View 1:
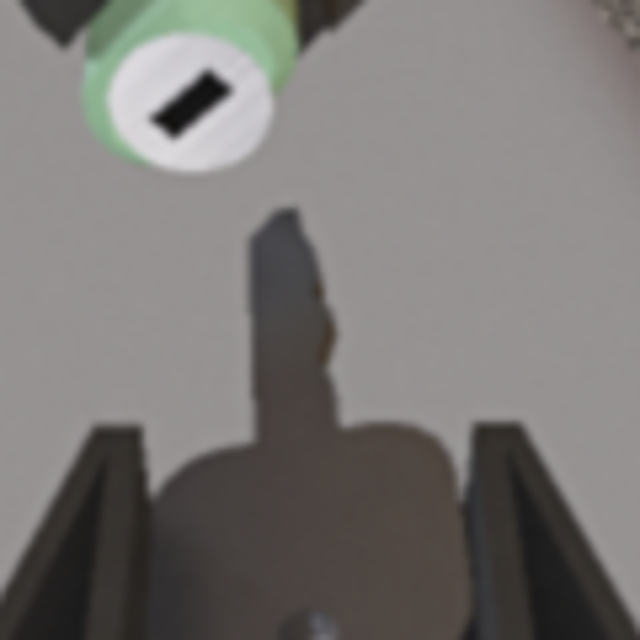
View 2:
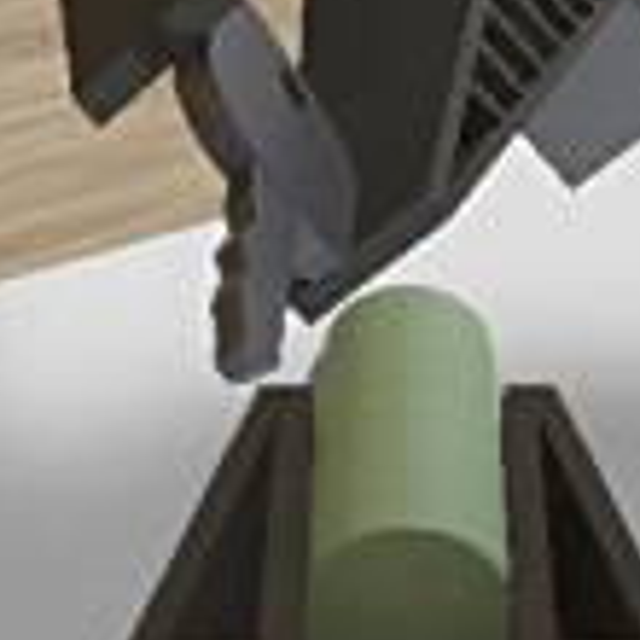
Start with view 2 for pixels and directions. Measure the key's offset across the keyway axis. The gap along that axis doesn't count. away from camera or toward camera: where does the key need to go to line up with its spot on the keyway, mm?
toward camera, 1.3 mm

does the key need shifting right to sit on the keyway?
yes
